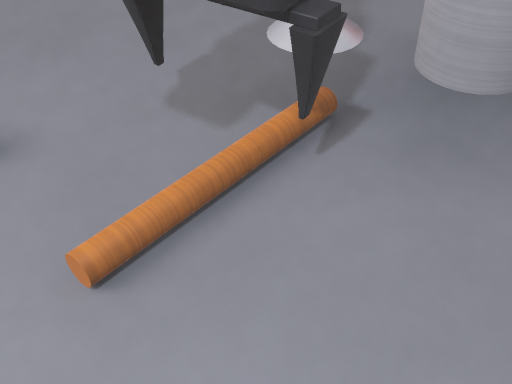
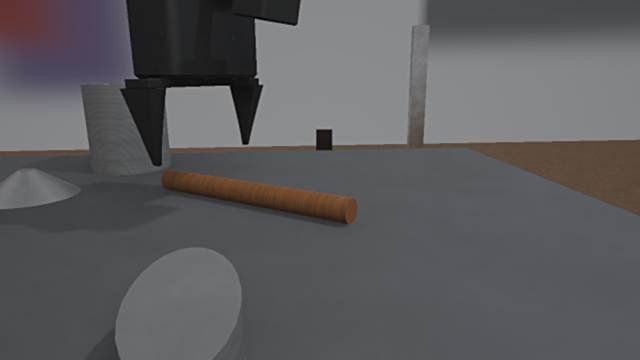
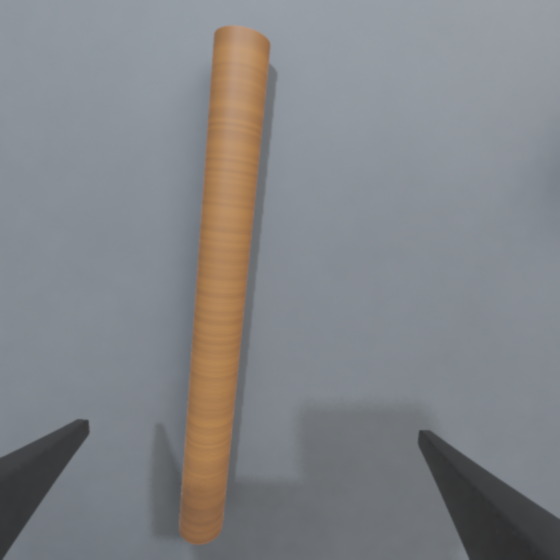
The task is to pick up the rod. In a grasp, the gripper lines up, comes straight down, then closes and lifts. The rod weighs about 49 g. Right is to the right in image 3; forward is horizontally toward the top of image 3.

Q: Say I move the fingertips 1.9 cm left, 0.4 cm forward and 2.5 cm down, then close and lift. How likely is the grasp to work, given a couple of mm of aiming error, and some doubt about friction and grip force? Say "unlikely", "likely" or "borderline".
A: unlikely
